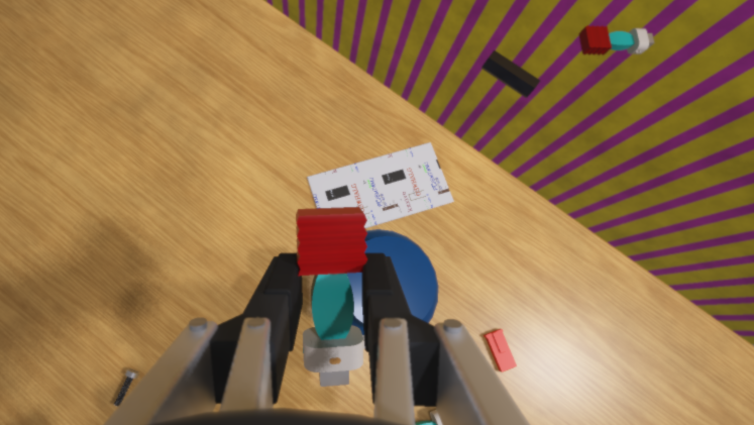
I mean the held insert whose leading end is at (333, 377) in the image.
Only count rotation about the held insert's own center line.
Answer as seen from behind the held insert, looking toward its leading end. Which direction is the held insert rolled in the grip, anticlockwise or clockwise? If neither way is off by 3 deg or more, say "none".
Anticlockwise
